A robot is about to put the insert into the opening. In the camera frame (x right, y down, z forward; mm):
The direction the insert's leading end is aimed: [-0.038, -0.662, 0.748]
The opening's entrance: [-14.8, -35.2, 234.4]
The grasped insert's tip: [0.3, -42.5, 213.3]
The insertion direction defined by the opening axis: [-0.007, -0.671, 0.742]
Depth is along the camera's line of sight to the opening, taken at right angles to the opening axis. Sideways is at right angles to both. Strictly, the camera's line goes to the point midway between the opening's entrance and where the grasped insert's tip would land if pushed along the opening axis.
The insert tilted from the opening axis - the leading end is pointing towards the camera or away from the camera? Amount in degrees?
away, 1 degree
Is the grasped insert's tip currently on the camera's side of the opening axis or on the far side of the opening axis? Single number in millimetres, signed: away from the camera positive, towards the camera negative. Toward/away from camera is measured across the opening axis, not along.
-20
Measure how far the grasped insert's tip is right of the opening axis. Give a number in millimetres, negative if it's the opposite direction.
14
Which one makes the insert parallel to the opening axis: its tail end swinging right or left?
left
